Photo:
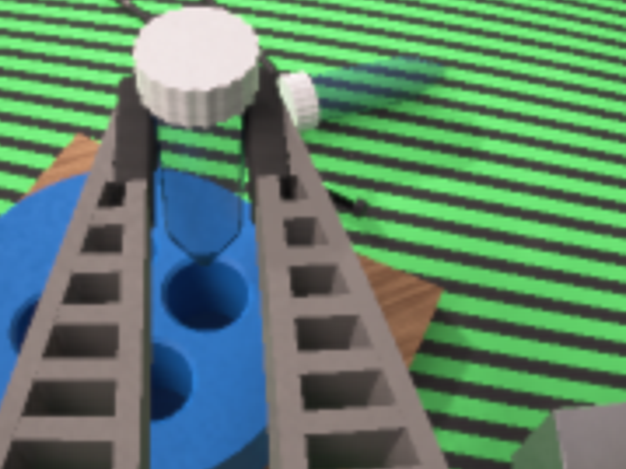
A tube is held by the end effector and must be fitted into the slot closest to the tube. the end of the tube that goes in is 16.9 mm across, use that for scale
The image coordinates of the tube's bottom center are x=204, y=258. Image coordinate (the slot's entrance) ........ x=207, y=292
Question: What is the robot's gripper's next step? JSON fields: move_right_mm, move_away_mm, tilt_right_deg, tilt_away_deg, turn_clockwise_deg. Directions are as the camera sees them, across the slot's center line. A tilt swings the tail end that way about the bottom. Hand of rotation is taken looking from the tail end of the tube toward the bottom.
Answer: {"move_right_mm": 0.2, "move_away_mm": 1.2, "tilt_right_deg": -1, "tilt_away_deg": 0, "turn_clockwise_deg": 0}
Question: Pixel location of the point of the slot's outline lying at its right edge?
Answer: x=248, y=289
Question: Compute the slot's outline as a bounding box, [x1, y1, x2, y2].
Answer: [165, 257, 248, 328]
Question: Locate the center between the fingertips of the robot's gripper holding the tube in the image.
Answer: x=198, y=100
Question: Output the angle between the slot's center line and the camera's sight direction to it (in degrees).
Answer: 31
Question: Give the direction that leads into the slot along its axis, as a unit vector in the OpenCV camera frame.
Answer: [0.09, 0.64, 0.76]
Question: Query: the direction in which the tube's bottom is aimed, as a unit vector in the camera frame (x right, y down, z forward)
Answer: [0.08, 0.64, 0.77]
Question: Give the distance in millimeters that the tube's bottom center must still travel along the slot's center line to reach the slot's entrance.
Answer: 17.1 mm
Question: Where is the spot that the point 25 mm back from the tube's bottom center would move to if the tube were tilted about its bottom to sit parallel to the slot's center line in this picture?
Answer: x=201, y=192
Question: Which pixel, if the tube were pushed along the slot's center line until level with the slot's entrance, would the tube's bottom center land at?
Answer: x=206, y=296
